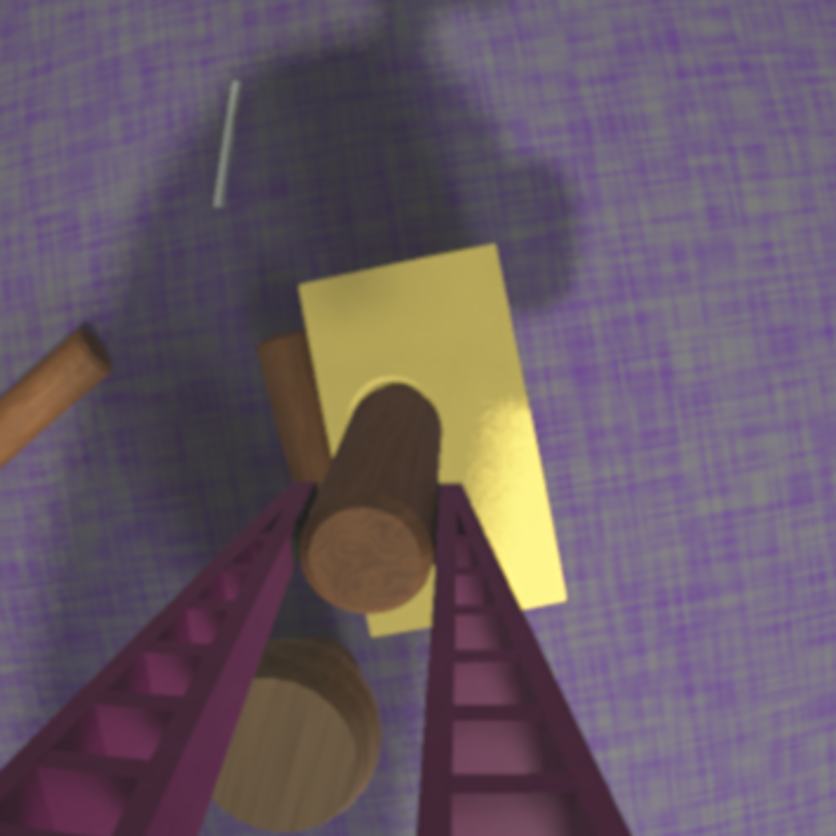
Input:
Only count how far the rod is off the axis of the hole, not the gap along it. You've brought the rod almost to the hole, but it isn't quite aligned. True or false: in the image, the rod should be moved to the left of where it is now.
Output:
True
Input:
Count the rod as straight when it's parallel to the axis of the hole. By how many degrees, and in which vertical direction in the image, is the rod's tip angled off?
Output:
14.5° up
